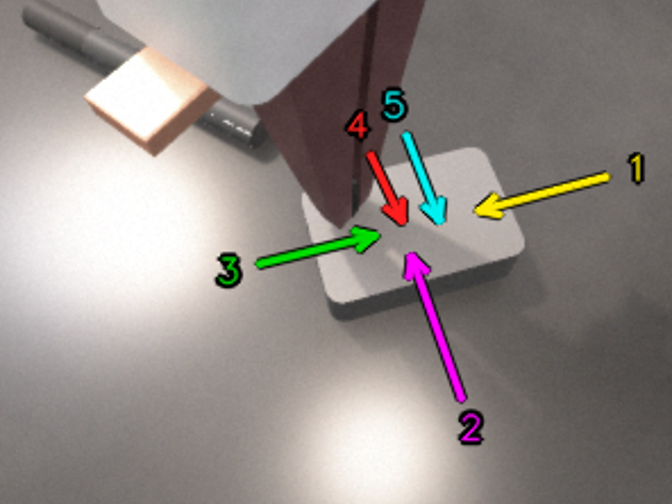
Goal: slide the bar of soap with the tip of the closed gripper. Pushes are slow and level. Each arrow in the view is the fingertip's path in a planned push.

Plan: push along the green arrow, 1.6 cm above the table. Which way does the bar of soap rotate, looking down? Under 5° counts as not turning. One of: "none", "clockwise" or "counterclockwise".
none
